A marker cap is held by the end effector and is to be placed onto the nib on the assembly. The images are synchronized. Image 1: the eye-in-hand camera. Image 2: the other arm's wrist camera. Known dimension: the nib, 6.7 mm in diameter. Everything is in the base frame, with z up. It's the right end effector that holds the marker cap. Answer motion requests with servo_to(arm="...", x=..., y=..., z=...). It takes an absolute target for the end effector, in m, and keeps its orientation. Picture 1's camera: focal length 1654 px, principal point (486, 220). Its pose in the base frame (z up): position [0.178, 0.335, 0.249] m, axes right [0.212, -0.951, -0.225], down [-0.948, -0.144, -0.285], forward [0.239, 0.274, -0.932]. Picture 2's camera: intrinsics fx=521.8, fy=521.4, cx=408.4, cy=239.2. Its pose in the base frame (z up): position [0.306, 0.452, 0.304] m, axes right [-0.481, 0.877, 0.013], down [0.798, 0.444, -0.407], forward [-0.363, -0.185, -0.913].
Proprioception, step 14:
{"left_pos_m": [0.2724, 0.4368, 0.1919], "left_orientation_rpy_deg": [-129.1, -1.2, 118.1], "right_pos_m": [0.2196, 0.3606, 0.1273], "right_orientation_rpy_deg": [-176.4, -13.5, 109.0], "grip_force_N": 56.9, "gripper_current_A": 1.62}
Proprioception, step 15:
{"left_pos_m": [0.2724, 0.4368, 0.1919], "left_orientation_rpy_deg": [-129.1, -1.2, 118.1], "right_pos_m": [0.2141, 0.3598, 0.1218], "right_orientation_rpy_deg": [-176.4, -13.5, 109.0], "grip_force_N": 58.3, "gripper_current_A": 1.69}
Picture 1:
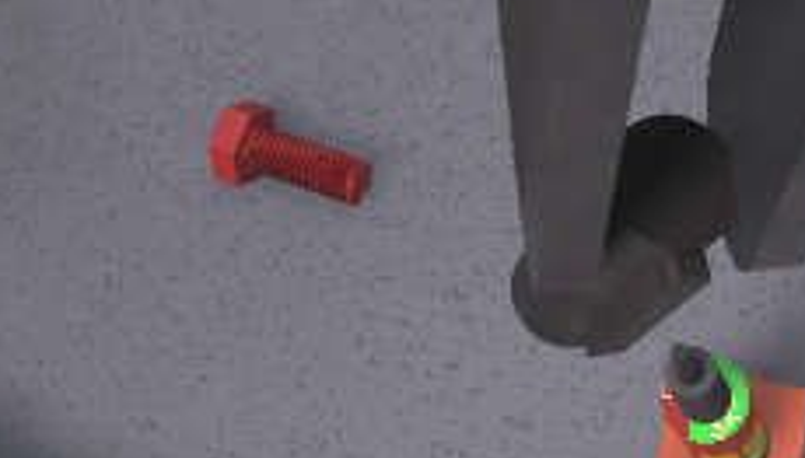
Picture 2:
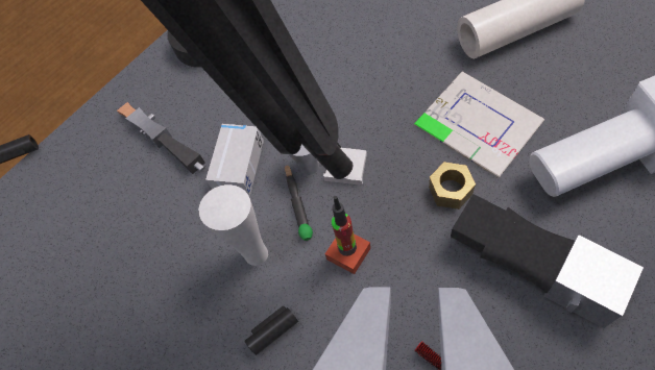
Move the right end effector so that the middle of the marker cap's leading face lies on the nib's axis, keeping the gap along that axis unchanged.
servo_to(arm="right", x=0.2160, y=0.3530, z=0.1218)
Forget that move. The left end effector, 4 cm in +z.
servo_to(arm="left", x=0.2724, y=0.4368, z=0.2319)
